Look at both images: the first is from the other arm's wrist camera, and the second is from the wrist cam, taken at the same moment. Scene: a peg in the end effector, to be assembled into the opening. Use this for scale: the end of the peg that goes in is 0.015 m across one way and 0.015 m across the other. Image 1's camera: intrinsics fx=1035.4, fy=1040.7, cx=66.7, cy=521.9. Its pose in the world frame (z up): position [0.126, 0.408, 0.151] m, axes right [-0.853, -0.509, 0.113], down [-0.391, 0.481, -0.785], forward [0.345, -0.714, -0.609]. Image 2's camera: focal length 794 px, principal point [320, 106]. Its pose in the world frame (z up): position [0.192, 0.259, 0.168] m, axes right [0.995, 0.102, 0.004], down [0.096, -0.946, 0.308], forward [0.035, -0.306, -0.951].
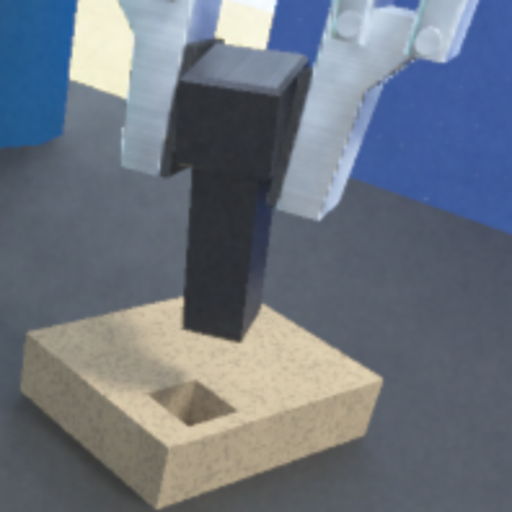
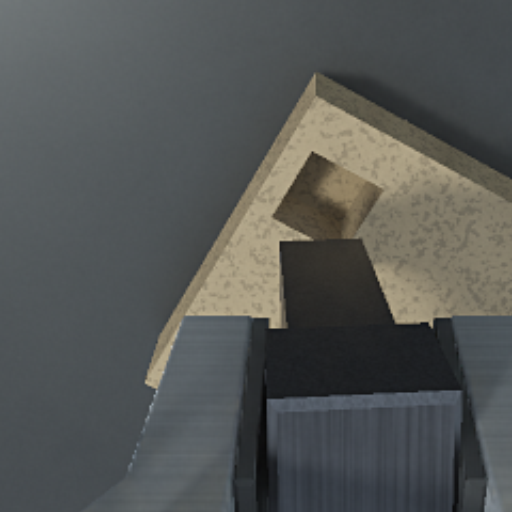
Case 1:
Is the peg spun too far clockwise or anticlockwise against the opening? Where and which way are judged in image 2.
anticlockwise
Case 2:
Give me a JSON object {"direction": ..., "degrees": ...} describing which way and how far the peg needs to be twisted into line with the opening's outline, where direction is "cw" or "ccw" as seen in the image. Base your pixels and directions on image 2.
{"direction": "cw", "degrees": 30}
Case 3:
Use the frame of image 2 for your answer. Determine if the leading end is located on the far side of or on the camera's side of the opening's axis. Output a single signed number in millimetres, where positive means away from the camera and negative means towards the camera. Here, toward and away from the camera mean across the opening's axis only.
5.2
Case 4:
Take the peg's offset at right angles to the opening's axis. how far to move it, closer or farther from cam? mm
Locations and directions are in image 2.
closer, 5.2 mm
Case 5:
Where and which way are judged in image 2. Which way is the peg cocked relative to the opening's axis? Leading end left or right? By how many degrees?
Left, 5 deg
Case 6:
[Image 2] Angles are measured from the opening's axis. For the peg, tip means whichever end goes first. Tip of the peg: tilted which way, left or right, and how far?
5° to the left
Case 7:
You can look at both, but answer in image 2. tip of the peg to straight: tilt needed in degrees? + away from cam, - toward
-9°
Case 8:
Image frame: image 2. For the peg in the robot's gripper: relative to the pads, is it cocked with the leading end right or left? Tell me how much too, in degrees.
Left, 5 deg
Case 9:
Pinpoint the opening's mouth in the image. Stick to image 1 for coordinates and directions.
[192, 402]
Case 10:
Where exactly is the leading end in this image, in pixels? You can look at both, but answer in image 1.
[221, 321]
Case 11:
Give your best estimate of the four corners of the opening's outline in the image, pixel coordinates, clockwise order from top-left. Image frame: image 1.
[145, 393], [195, 379], [239, 411], [188, 427]
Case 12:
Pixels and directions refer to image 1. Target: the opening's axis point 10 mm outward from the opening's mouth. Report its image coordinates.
[199, 367]
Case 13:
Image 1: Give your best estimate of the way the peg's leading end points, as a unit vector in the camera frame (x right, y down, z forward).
[0.02, 0.72, 0.69]
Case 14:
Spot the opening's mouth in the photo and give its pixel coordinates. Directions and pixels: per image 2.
[327, 203]
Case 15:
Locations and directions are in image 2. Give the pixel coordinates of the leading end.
[320, 278]
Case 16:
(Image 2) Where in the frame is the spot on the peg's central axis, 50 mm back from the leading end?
[353, 432]
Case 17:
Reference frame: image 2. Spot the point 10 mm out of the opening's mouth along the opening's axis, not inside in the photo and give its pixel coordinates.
[328, 225]
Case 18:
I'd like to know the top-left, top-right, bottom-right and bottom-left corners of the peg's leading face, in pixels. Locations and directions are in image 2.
[281, 242], [359, 239], [358, 313], [282, 316]
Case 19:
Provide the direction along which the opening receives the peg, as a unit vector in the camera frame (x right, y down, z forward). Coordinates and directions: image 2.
[0.00, -0.31, 0.95]
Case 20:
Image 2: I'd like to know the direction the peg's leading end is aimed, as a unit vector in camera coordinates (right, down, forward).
[-0.08, -0.16, 0.98]
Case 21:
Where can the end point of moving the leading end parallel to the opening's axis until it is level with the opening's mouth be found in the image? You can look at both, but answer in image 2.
[320, 226]
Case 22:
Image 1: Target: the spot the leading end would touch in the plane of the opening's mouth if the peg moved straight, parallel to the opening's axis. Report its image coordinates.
[204, 395]
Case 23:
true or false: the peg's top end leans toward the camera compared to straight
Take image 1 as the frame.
true
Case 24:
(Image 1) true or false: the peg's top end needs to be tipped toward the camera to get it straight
false
